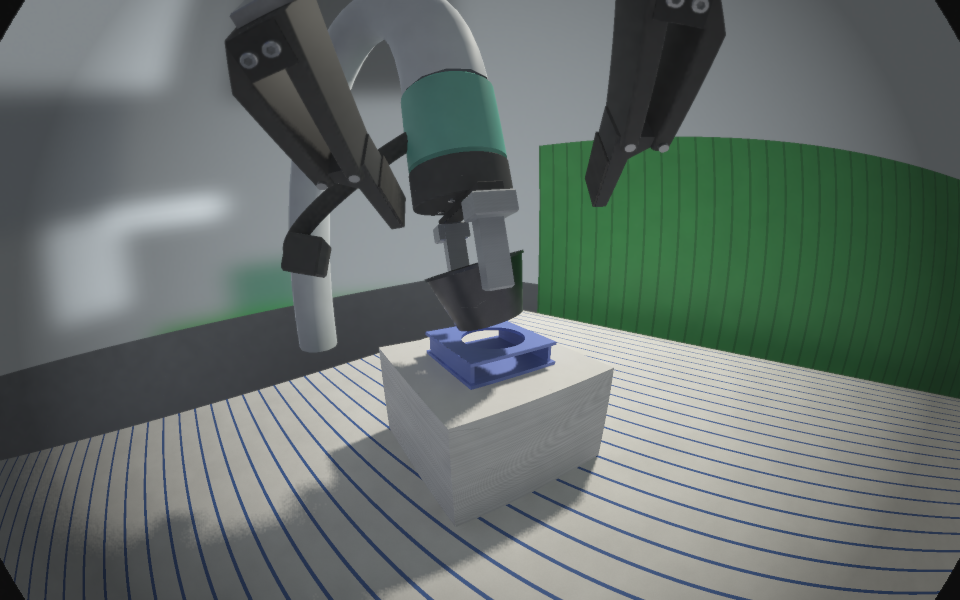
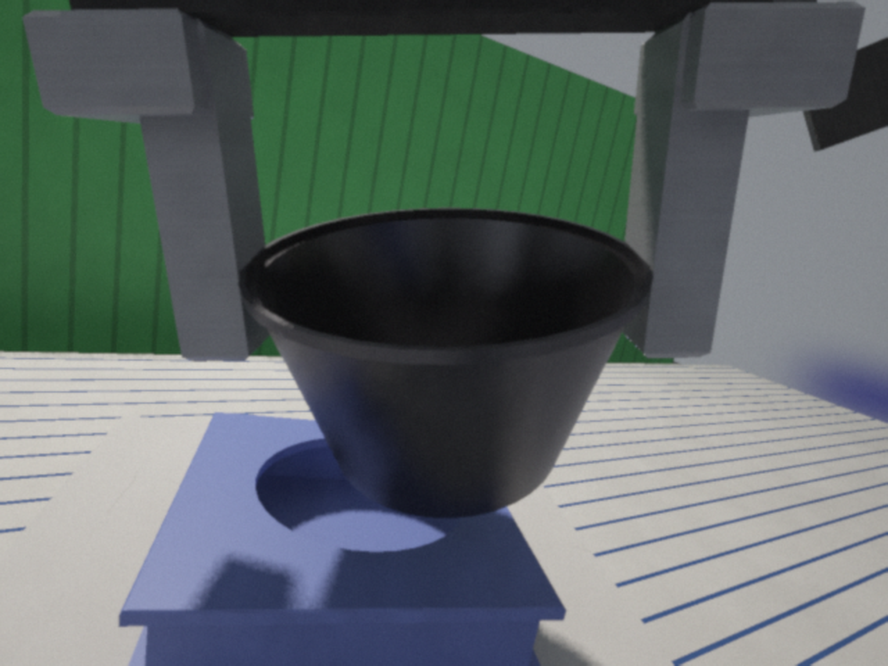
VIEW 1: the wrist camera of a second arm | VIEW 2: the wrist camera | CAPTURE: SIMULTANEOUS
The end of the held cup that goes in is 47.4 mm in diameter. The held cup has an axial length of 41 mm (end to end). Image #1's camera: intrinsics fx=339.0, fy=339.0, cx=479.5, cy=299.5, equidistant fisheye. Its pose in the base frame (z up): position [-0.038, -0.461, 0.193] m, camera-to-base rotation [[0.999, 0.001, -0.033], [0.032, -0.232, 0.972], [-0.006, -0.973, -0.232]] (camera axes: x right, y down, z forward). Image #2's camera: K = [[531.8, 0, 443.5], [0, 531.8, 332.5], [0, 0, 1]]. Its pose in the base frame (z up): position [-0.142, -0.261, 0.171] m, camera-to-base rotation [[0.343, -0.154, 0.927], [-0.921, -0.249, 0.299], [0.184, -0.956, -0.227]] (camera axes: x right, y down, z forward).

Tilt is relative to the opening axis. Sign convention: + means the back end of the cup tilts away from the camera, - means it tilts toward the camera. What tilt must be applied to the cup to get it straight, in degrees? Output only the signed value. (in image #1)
-6
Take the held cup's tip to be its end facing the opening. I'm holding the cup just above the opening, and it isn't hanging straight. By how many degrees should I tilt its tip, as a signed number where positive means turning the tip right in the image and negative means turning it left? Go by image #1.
-17°
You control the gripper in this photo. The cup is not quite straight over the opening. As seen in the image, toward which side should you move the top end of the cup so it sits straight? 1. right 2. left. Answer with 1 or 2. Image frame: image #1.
1
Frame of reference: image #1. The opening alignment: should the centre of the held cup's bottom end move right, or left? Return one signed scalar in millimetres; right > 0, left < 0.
2
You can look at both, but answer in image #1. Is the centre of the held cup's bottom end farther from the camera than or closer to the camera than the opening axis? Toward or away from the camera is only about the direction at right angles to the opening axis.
Closer
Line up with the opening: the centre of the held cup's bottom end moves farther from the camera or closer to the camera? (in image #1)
Farther
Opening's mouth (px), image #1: (493, 337)
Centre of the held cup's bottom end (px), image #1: (490, 319)
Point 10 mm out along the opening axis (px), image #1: (493, 324)
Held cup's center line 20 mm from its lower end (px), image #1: (482, 292)
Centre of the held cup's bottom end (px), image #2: (446, 434)
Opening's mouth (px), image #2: (364, 484)
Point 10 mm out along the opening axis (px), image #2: (370, 445)
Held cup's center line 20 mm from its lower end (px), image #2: (446, 354)
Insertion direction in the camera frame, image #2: [-0.18, 0.96, 0.23]
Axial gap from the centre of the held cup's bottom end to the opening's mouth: 20 mm
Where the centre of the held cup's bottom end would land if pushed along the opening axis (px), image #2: (430, 514)
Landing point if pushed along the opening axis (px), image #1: (490, 345)
